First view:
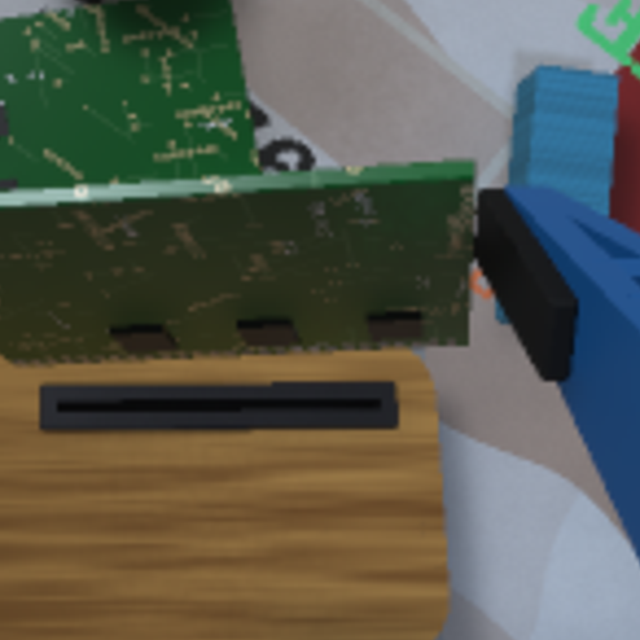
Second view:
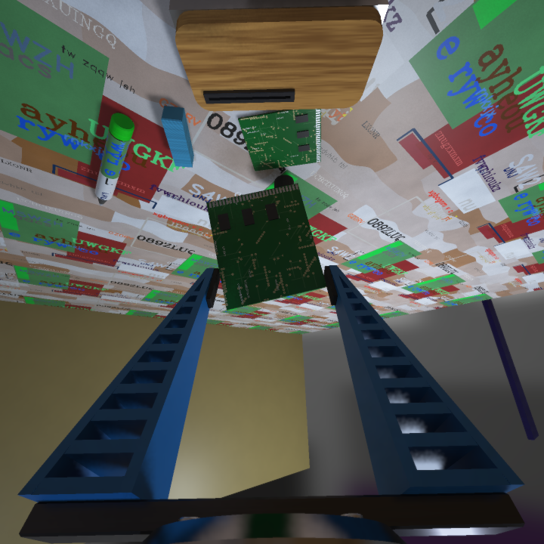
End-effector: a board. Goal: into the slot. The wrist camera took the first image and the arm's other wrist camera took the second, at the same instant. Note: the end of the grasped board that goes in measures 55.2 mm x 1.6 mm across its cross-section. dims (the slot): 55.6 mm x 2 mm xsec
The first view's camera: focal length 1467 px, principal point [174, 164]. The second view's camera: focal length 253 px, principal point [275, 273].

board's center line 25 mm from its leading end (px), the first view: [204, 302]
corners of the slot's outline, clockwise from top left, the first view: [59, 400], [378, 398], [379, 410], [59, 412]
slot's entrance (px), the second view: [249, 98]
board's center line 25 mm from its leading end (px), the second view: [261, 231]
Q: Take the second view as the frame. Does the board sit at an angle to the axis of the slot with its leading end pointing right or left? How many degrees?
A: left, 12 degrees
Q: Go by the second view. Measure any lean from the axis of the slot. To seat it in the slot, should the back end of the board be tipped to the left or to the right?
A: left
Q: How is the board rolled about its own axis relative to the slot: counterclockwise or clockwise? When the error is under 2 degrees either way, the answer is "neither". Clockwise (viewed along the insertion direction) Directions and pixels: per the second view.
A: neither
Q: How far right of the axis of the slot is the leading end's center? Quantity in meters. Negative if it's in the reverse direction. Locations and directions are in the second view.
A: 0.0019
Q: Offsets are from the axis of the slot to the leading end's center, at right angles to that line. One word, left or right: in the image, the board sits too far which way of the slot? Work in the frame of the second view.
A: right
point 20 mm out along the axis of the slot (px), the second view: [249, 123]
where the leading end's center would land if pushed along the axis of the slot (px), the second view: [252, 90]
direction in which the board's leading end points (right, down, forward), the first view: [0.18, 0.32, 0.93]
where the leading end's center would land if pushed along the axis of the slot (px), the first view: [206, 439]
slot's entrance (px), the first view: [219, 405]
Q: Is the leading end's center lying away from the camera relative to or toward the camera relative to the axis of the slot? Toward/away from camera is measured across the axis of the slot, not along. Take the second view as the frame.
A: toward
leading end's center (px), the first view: [236, 350]
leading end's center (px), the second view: [252, 193]
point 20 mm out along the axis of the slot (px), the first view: [227, 384]
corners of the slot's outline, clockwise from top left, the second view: [209, 97], [289, 96], [289, 98], [209, 100]
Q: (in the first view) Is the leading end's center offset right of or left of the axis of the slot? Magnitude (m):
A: left, 0.0024 m
